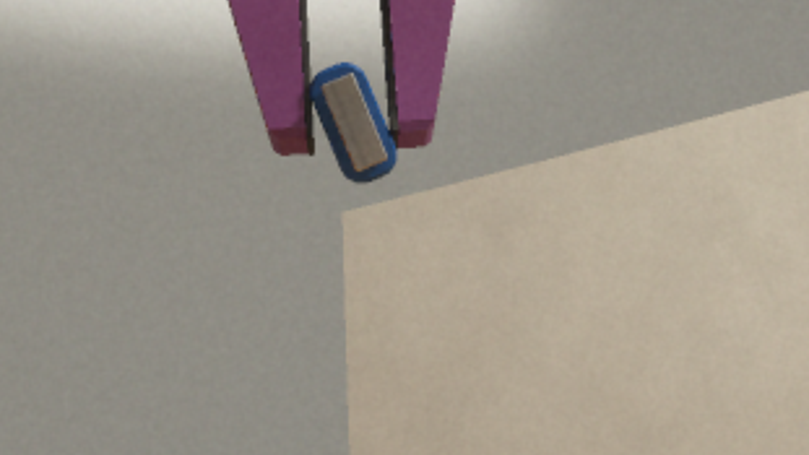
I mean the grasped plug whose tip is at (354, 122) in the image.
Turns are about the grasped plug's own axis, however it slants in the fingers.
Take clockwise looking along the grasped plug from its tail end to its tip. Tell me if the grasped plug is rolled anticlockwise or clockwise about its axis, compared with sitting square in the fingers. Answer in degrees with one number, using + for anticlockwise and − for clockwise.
-19
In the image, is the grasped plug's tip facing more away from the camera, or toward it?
Toward
